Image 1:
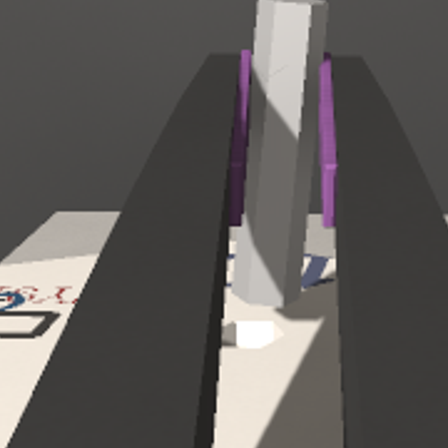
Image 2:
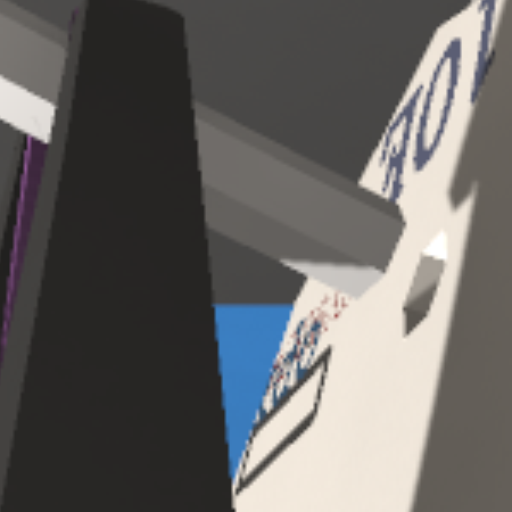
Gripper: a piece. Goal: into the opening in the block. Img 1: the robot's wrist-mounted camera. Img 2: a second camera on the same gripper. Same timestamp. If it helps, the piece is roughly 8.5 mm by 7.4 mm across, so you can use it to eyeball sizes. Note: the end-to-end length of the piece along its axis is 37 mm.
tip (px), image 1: [265, 295]
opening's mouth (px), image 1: [247, 334]
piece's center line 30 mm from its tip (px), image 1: [288, 55]
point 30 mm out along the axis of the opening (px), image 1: [233, 97]
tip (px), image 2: [378, 252]
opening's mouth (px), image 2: [424, 283]
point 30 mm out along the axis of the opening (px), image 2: [75, 161]
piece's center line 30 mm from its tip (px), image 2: [42, 79]
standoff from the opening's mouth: 0.50 cm
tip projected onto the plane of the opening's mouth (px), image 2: [436, 271]
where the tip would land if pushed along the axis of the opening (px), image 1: [267, 334]
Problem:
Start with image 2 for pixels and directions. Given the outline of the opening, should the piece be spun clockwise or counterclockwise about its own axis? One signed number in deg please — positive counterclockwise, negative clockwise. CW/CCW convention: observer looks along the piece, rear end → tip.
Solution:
-10
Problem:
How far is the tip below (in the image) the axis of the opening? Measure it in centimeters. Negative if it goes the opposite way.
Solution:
-0.13
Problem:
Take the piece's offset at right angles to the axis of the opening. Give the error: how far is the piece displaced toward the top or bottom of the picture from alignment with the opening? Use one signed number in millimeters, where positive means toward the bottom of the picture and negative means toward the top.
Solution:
-1.3 mm
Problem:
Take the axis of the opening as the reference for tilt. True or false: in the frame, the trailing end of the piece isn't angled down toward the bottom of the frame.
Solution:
True
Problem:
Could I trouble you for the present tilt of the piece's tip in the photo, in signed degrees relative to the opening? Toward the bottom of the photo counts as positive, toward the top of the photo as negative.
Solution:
+7°
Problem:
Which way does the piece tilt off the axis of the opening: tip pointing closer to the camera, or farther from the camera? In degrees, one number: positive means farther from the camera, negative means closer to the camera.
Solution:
5
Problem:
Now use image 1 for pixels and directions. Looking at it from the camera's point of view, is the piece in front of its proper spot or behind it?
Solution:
front
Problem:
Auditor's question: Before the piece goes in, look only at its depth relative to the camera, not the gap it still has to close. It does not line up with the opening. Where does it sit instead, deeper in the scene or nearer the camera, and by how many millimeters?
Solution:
Nearer the camera, 0.7 mm
